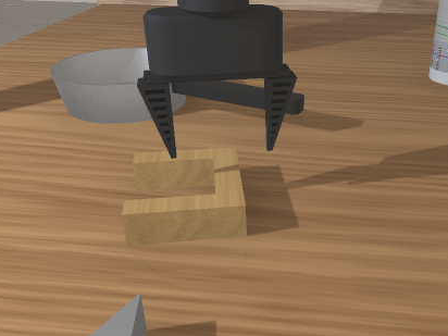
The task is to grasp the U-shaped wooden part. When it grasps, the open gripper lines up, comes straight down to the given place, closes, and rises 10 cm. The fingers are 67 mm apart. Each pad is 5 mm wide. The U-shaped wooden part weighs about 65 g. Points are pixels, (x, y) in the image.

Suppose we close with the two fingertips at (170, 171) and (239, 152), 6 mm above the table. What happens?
A finger hits the U-shaped wooden part on the way in.
